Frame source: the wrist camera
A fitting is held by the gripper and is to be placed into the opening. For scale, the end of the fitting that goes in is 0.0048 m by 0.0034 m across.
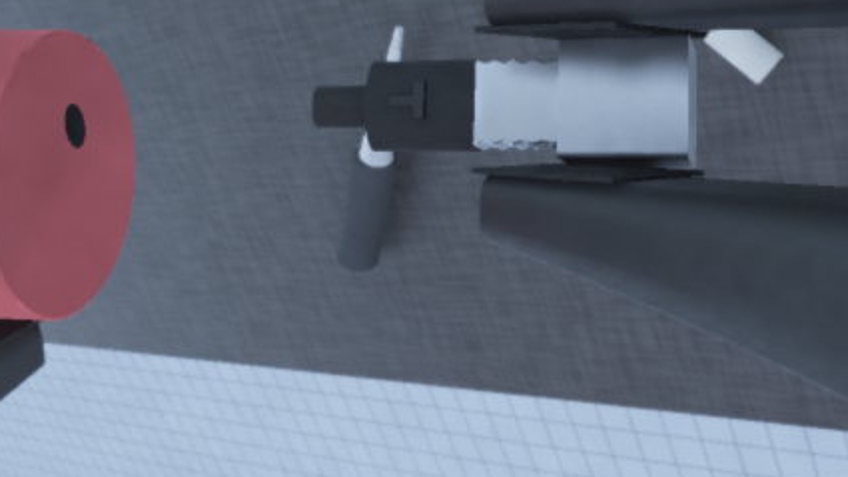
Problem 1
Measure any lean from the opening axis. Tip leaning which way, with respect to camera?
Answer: Away from the camera.

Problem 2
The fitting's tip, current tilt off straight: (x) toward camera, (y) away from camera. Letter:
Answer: y

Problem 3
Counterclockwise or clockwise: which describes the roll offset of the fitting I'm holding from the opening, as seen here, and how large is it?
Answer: Clockwise, 44°.

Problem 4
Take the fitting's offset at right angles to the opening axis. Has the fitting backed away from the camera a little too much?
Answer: Yes

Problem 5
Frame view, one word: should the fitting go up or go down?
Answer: down

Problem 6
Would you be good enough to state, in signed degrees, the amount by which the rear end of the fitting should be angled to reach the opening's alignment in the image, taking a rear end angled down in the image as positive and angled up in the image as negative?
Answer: +2°

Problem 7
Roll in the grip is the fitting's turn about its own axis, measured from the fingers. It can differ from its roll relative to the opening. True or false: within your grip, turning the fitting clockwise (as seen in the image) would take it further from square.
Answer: True

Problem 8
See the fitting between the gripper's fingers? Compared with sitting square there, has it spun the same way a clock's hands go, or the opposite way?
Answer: It has spun the same way as a clock's hands, by 9°.
